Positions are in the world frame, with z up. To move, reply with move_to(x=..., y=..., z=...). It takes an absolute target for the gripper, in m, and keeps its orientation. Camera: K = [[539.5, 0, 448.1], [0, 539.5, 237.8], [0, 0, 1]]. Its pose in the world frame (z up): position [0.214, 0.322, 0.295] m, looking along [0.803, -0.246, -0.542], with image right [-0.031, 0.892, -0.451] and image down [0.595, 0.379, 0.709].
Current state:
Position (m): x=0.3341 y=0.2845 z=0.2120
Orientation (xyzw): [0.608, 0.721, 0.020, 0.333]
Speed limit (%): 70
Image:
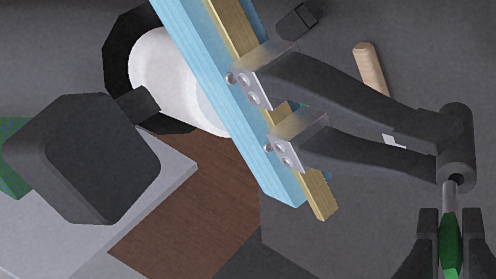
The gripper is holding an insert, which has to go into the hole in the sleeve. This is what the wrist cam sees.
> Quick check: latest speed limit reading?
70%

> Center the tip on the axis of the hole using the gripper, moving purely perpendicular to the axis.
move_to(x=0.3341, y=0.2863, z=0.2111)

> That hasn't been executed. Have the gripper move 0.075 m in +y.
move_to(x=0.3341, y=0.3595, z=0.2120)
